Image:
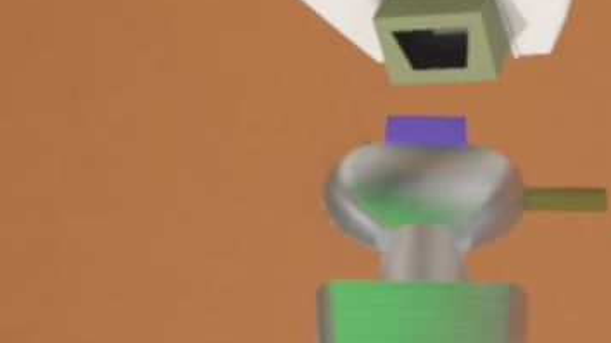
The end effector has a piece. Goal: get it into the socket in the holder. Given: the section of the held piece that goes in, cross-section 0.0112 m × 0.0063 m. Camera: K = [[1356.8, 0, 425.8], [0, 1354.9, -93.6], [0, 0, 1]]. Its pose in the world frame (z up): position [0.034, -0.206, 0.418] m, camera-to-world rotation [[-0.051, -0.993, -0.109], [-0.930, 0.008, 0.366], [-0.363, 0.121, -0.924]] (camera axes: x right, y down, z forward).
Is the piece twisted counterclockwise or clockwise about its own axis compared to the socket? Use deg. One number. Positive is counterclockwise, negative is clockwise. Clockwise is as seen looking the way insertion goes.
-12.8

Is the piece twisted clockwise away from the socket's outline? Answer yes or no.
Yes

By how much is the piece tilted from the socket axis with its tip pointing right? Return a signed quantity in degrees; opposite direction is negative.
-8.9

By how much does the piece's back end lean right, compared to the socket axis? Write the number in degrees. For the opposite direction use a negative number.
8.9

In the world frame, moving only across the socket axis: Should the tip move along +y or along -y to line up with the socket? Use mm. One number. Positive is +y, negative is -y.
3.6

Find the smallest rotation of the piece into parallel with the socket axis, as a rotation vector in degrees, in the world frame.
[-15, -11, -7]

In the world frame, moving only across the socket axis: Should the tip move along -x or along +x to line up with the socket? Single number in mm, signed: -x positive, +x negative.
-1.3

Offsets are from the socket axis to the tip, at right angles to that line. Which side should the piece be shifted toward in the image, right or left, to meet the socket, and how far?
Left, 3.9 mm

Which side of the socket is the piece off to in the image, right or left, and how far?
Right, 3.9 mm

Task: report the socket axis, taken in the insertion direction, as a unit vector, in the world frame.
[0.37, 0.06, -0.93]

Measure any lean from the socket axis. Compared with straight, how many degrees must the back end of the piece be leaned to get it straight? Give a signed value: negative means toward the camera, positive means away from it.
+18.1°

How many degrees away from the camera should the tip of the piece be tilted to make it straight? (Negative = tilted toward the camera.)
-18.1°

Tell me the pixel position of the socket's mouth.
(434, 49)

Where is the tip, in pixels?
(426, 135)

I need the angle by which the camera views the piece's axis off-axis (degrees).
25.3°

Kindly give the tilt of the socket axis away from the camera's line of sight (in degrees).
38.2°

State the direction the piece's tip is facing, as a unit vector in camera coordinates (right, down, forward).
[0.01, -0.27, 0.96]

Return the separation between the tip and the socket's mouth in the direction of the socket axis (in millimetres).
19.4 mm

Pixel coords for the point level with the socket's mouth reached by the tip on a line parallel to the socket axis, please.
(458, 57)

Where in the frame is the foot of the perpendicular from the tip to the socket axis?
(400, 126)
